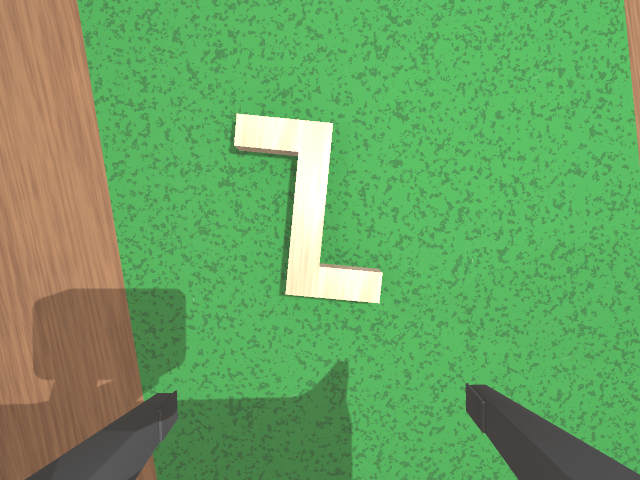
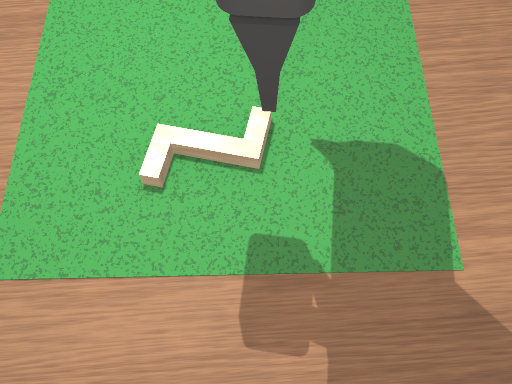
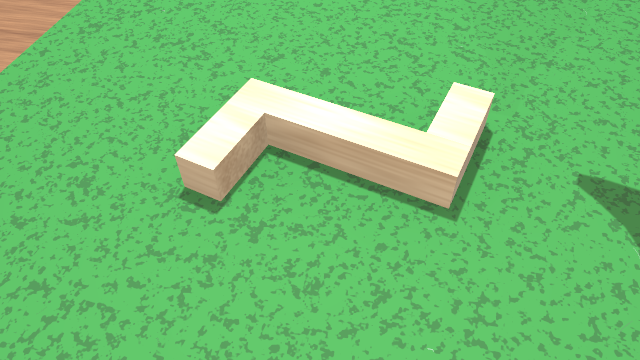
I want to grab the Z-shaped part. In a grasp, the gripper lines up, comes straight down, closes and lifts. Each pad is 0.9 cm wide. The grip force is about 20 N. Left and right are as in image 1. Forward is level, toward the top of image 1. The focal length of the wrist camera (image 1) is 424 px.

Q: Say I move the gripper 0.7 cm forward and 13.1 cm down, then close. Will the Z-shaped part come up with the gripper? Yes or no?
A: No

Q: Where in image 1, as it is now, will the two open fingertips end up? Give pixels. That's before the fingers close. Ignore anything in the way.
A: (245, 301) and (393, 297)

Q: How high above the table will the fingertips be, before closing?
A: 0.8 cm

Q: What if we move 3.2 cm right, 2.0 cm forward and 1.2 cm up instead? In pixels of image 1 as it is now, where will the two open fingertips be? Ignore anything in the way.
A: (274, 355) and (590, 347)

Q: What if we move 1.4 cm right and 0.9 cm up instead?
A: (213, 417) and (520, 409)

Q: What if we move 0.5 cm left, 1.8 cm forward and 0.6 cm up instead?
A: (153, 356) and (456, 348)

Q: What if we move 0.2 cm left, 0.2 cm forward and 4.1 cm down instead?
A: (205, 355) and (427, 349)
